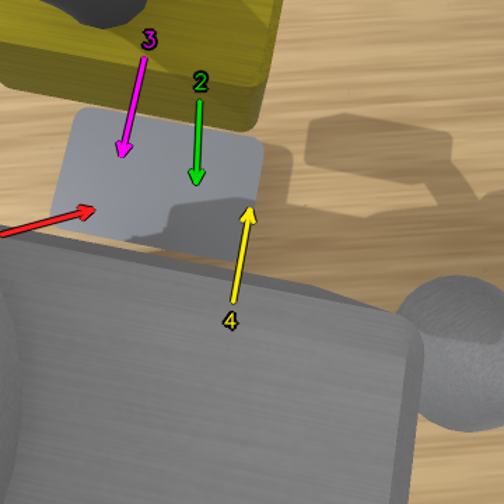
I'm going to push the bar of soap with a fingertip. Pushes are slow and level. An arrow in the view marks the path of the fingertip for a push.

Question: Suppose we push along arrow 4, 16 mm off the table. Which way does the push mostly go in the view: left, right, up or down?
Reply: up

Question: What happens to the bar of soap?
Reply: It slides, and turns counterclockwise by about 30° (seen from above).
